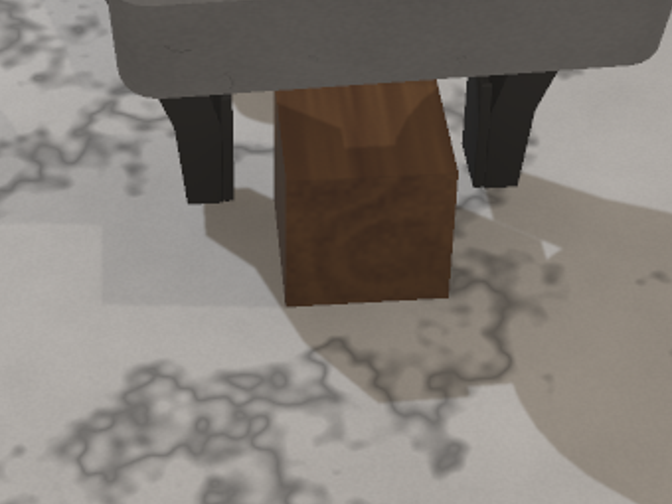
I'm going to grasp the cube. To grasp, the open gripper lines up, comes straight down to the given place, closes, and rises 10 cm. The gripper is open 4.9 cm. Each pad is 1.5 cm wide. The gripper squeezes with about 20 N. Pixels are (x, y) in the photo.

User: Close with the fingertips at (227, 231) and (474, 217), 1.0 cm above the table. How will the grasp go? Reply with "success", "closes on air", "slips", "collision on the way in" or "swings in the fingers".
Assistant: success
